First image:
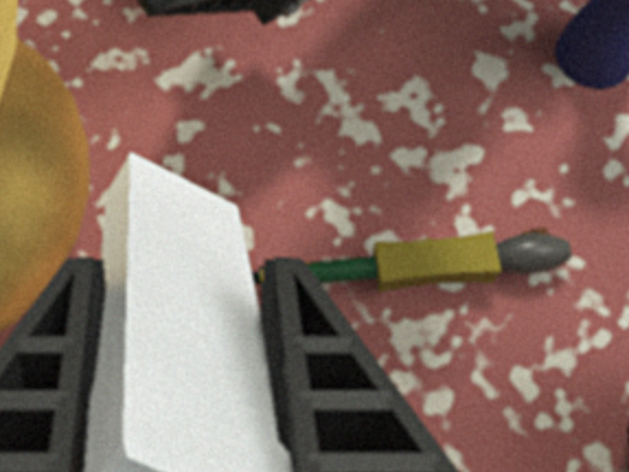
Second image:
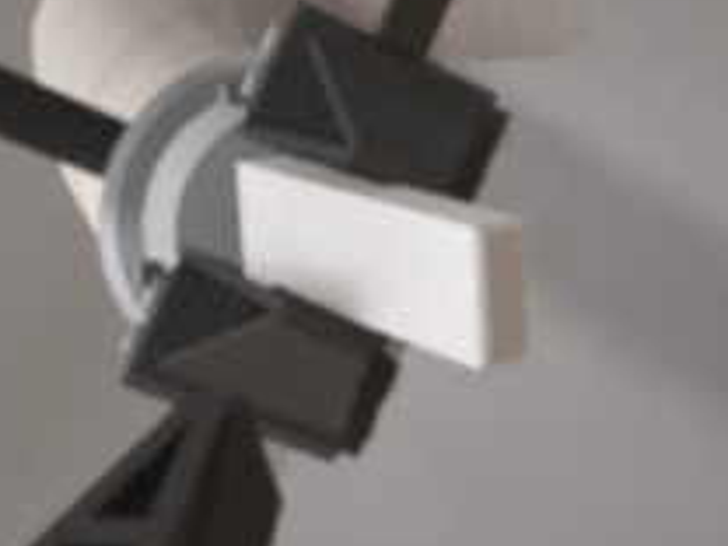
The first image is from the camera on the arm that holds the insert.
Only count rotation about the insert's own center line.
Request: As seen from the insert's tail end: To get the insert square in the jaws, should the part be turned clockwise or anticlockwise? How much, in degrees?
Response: 30° anticlockwise
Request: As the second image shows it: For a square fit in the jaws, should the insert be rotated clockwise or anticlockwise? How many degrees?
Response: 30° clockwise
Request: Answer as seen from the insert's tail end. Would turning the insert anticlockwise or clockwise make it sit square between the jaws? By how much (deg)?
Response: 30° anticlockwise
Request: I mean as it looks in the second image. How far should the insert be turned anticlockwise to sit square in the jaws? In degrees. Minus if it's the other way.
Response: -30
